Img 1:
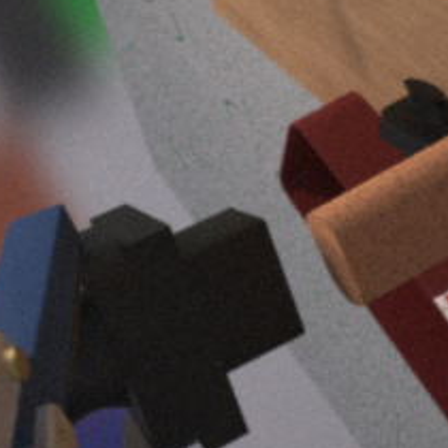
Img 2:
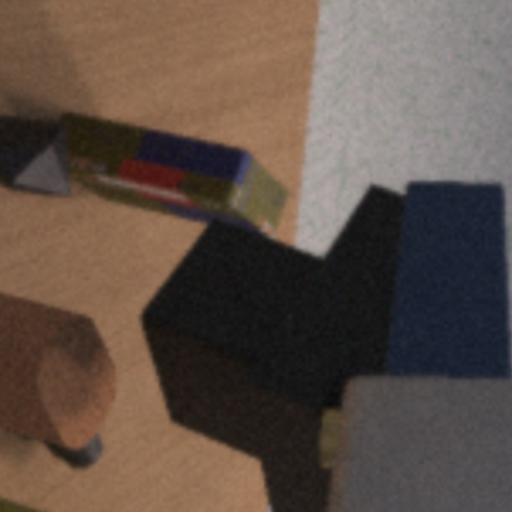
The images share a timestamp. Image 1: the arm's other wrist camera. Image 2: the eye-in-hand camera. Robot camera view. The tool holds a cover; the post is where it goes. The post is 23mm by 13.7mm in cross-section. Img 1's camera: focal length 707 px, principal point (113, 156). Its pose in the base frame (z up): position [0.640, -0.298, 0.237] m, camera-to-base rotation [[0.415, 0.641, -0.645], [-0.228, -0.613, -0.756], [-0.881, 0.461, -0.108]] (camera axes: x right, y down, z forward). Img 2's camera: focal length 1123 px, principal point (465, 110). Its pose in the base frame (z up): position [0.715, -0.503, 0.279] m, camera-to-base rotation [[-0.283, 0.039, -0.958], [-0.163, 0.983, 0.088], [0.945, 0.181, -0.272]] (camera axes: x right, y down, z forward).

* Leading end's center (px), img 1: (266, 267)
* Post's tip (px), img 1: (334, 260)
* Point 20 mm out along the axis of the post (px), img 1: (255, 304)
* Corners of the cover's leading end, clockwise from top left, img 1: (229, 206), (265, 218), (307, 335), (267, 310)
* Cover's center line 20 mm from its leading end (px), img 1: (193, 303)
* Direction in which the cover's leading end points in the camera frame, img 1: [0.90, -0.39, 0.20]
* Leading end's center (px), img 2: (192, 321)
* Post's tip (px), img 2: (80, 383)
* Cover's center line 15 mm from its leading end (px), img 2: (278, 356)
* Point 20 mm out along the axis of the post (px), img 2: (199, 417)
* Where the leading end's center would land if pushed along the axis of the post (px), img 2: (131, 305)
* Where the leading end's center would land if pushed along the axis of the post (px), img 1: (305, 246)

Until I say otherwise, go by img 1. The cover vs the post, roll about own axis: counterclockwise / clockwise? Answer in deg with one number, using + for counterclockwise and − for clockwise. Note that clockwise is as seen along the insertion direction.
0

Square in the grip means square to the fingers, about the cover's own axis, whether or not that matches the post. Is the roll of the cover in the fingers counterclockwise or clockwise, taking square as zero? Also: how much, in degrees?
16° counterclockwise

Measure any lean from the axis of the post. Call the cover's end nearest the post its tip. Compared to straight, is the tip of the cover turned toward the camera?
No

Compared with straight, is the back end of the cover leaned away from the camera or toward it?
Toward the camera

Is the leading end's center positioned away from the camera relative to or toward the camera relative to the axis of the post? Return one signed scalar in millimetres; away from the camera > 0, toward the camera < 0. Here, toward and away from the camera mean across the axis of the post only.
+13.3

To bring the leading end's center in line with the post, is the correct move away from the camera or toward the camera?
Toward

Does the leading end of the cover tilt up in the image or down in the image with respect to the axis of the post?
Down

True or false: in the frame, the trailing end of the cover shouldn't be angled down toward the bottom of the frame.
False
